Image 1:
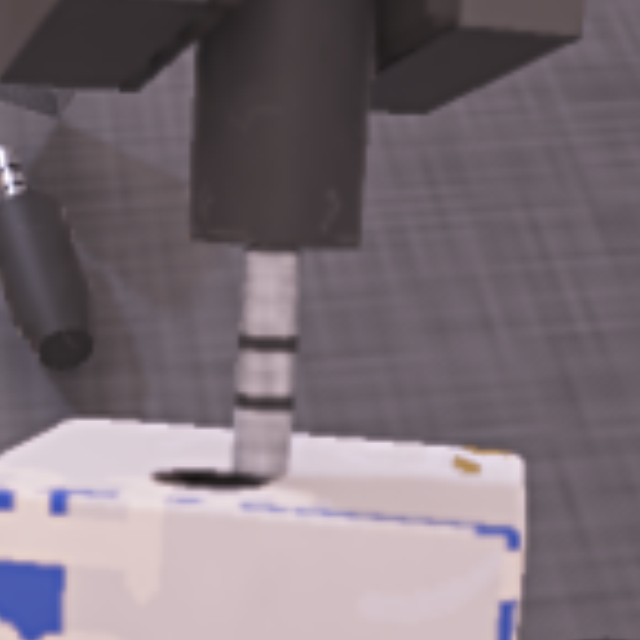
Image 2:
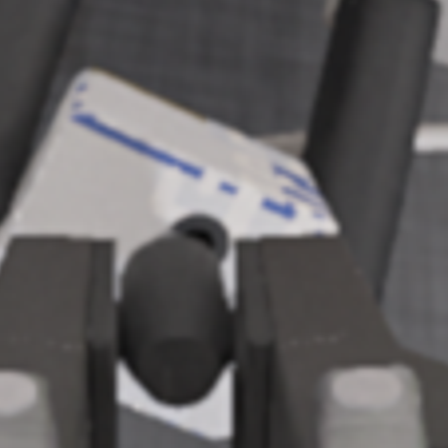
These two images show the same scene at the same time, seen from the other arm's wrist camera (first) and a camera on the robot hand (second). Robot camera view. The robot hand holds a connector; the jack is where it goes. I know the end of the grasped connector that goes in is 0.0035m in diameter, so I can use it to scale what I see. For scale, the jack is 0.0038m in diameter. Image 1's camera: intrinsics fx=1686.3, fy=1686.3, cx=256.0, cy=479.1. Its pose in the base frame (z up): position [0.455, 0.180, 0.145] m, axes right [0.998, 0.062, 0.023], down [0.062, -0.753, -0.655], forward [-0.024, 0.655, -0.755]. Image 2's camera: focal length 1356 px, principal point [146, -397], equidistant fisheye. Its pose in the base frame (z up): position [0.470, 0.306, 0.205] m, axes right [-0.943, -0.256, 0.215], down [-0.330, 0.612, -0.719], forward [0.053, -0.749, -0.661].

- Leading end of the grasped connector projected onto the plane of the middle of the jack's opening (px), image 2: [168, 243]
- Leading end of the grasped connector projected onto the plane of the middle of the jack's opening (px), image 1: [259, 479]
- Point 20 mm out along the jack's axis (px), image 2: [207, 303]
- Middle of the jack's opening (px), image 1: [209, 479]
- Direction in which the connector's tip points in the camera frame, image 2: [-0.01, 0.18, 0.98]
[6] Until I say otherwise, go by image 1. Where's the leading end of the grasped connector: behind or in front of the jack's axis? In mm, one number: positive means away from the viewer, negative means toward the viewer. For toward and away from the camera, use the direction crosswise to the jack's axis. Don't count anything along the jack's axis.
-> 1
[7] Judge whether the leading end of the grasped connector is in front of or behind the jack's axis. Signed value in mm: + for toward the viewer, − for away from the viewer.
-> -1
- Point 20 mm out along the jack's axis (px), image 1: [227, 138]
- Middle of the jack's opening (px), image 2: [197, 243]
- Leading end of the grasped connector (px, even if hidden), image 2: [168, 243]
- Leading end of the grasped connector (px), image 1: [260, 477]
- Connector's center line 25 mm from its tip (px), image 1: [284, 50]
